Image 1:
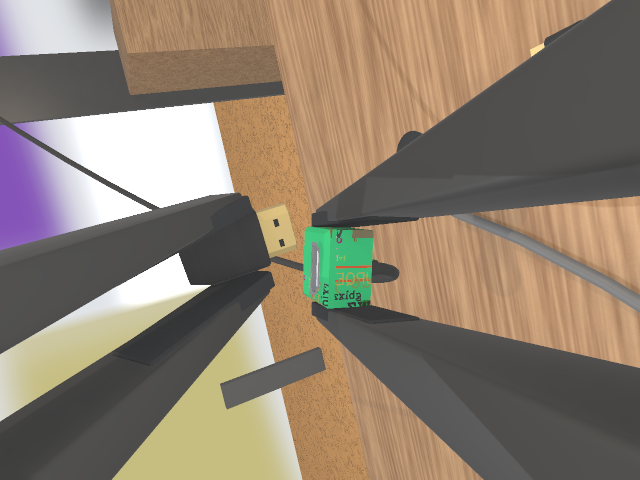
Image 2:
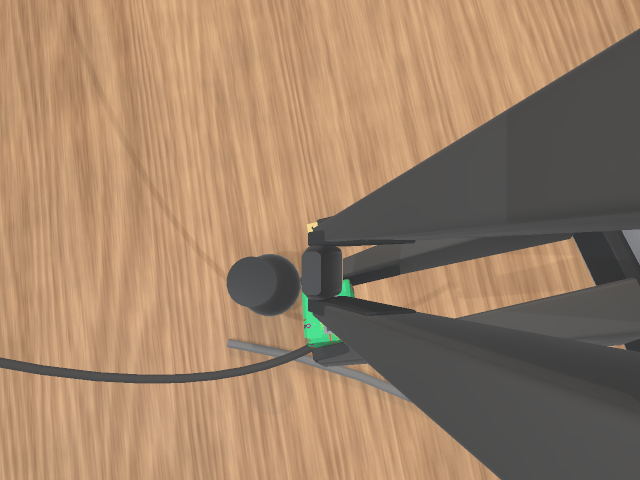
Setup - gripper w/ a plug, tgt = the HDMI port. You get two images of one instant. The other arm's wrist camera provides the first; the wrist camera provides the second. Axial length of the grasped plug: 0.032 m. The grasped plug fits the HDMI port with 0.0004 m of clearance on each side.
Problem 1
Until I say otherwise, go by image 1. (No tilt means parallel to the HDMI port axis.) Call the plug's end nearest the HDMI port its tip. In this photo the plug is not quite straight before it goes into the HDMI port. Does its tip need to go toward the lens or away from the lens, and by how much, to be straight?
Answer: Away from the lens, 9°
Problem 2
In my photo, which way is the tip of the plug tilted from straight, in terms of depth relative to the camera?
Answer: Toward the camera
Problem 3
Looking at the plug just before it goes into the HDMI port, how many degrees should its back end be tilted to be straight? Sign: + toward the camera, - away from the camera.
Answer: +9°
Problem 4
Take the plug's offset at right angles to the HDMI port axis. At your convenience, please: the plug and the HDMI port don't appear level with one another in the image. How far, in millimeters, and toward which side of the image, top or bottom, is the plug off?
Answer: Toward the top, 12.9 mm
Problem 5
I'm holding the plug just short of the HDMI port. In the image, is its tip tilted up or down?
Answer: Up
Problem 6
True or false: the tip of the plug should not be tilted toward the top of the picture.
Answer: True
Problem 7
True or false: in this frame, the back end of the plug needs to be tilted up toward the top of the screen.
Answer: True
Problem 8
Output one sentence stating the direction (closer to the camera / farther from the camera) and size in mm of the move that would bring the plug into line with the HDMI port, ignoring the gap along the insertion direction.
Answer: Move it 6.7 mm farther from the camera.
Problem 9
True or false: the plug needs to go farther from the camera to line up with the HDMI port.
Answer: True
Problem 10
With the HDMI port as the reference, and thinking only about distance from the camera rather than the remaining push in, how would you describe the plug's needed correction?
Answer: Further from the camera
